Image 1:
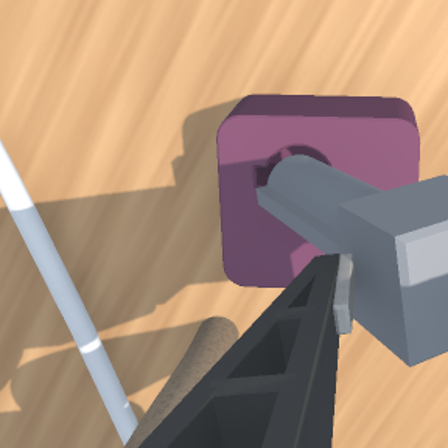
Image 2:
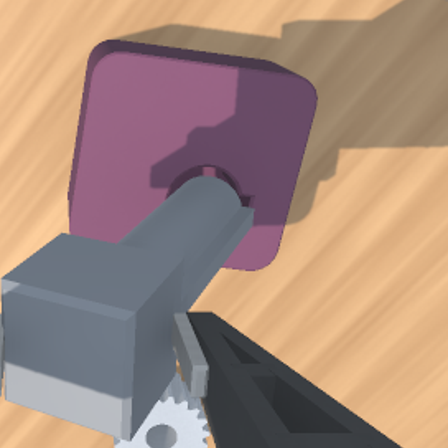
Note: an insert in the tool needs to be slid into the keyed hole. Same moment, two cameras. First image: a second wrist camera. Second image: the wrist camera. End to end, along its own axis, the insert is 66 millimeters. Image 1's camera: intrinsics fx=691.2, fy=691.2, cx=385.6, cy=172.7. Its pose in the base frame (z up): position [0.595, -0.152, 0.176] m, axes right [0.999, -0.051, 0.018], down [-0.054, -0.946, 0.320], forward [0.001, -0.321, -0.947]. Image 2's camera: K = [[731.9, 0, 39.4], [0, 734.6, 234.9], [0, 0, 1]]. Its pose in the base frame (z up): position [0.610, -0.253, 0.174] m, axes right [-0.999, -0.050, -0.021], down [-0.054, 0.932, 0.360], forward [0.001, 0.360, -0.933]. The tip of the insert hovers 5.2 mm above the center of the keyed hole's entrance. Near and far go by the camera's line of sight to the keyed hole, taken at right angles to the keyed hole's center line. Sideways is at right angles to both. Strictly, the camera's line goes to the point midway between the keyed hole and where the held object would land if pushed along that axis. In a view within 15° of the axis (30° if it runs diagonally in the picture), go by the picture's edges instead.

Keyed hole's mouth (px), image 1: [298, 178]
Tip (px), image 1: [297, 186]
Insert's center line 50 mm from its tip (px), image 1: [409, 251]
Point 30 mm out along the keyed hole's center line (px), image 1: [283, 229]
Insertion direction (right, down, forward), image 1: [-0.02, -0.32, 0.95]
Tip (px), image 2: [207, 209]
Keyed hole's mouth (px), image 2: [203, 202]
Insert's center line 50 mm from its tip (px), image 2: [109, 312]
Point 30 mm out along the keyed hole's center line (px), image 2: [235, 255]
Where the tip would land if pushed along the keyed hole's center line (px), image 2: [203, 201]
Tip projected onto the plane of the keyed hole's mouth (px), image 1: [299, 178]
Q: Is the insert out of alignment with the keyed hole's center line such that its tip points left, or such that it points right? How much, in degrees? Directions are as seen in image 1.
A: Left, 24 deg
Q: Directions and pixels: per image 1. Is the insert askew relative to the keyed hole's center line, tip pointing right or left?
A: Left
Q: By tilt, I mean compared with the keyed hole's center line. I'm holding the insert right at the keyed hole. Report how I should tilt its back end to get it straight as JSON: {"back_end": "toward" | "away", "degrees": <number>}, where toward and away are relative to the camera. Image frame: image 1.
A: {"back_end": "away", "degrees": 14}
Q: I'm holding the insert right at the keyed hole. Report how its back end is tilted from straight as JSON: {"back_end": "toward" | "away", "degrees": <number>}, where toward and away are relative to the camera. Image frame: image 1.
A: {"back_end": "toward", "degrees": 14}
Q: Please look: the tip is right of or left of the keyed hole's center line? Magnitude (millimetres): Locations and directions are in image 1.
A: Right, 0.2 mm
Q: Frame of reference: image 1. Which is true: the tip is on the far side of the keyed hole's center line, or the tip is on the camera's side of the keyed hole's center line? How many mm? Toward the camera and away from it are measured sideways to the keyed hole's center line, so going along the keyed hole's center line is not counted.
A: Far side, 0.1 mm
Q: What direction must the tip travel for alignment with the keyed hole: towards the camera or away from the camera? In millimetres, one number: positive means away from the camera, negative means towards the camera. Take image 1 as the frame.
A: -0.1
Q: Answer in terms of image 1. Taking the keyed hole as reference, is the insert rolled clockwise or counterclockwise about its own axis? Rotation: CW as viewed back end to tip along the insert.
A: Counterclockwise
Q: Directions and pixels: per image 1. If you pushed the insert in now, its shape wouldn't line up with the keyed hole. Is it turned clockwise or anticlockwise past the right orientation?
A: It's turned anticlockwise past it.
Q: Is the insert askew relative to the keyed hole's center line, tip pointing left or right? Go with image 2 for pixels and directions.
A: Right
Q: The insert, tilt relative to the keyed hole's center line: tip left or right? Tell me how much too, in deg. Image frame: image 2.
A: Right, 25 deg
